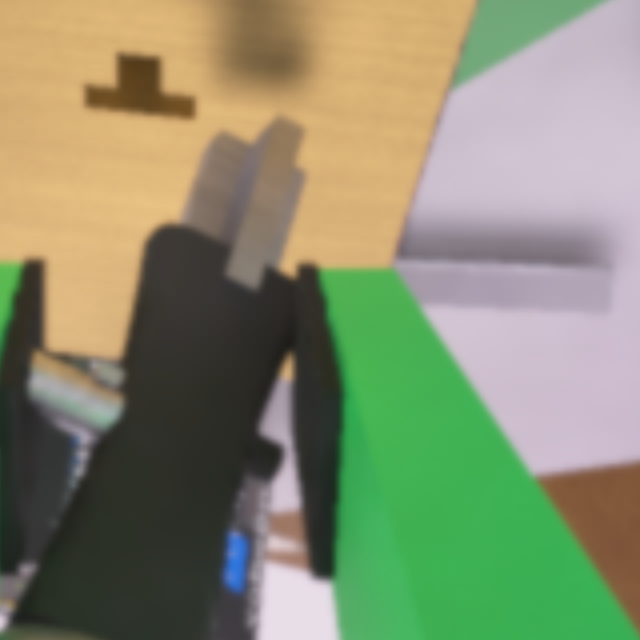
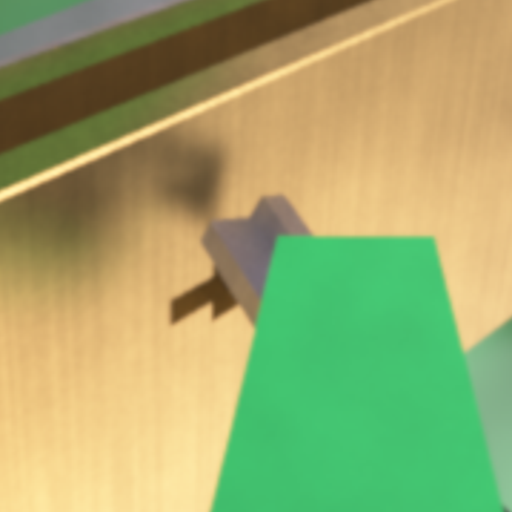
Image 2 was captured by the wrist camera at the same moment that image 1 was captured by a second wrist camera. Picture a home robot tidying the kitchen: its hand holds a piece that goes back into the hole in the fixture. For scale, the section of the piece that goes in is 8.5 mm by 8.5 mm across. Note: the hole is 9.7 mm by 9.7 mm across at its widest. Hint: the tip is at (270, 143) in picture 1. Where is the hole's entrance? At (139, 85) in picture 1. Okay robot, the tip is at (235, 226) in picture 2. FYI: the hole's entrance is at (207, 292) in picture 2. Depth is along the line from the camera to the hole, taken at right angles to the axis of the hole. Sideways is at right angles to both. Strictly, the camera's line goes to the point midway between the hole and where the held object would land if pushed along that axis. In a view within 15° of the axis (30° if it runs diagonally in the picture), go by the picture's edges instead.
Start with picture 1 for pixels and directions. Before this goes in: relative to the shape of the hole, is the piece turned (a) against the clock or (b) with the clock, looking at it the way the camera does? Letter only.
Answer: b
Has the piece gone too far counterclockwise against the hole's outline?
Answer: No
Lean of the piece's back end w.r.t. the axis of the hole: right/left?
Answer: Left
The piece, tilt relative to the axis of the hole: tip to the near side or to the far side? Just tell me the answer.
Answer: Far side
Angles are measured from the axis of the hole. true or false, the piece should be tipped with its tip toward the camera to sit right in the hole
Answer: true
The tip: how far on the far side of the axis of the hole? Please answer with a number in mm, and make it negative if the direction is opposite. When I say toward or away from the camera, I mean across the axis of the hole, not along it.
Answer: 0.4
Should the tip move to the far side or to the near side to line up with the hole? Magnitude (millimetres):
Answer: Near side, 0.4 mm
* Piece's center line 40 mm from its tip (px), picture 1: (123, 601)
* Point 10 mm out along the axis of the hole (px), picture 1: (122, 190)
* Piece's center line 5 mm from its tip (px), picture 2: (259, 262)
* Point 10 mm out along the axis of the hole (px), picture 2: (262, 349)
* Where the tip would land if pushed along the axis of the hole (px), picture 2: (215, 207)
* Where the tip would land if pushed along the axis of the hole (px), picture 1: (274, 105)
